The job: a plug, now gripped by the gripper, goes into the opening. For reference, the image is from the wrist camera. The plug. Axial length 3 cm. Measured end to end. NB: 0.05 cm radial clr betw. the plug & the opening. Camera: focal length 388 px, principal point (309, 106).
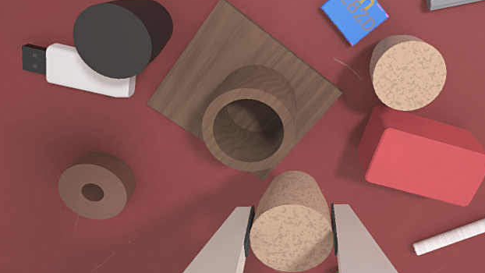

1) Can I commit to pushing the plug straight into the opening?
No. Shift the plug 23 mm left and 24 mm closer to the camera. Then push it straight in.
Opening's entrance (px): (248, 131)
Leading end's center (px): (294, 192)
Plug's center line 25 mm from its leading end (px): (292, 230)
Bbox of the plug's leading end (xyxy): [269, 170, 319, 213]
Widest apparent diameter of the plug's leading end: 50 px
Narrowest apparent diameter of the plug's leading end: 42 px
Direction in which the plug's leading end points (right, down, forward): [-0.01, -0.37, 0.93]
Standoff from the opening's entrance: 5 mm
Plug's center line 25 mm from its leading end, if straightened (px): (292, 232)
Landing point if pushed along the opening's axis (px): (294, 185)
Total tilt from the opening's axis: 1.3°
